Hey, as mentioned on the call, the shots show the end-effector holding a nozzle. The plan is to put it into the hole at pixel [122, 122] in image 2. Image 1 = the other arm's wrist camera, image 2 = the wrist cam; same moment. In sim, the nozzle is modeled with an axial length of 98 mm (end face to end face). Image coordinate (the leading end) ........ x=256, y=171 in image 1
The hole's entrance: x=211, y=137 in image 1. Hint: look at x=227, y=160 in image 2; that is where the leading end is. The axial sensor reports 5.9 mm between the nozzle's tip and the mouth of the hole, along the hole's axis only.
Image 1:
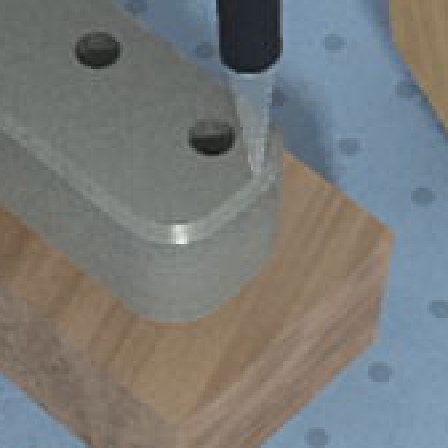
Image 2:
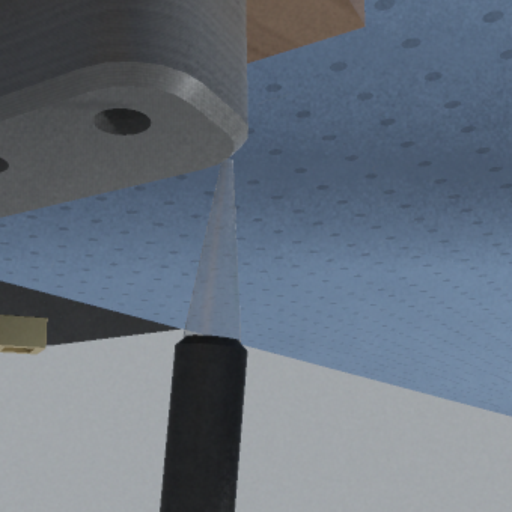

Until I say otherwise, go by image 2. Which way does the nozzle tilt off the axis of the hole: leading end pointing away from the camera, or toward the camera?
toward
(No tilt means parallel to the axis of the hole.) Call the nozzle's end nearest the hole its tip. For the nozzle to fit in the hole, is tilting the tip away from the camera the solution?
Yes
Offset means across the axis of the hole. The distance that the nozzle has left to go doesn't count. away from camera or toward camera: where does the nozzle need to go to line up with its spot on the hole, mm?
away from camera, 3.0 mm
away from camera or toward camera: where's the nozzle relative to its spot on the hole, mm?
toward camera, 3.0 mm
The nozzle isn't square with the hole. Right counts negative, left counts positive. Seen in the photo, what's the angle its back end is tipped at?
5.2°
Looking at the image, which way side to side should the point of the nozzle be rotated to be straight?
Left
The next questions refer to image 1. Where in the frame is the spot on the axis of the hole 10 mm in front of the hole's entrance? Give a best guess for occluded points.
x=213, y=86
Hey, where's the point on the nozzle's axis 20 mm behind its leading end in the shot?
x=250, y=55
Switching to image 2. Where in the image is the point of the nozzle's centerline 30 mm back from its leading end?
x=203, y=437
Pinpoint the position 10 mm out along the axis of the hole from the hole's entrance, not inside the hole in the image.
x=120, y=205
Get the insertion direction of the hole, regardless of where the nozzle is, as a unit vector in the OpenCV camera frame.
[0.00, -0.98, 0.18]
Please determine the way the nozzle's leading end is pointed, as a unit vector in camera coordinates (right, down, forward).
[0.09, -0.99, 0.13]
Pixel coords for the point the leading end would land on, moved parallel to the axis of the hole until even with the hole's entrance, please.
x=226, y=110
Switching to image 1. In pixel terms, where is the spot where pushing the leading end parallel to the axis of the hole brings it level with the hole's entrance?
x=254, y=199
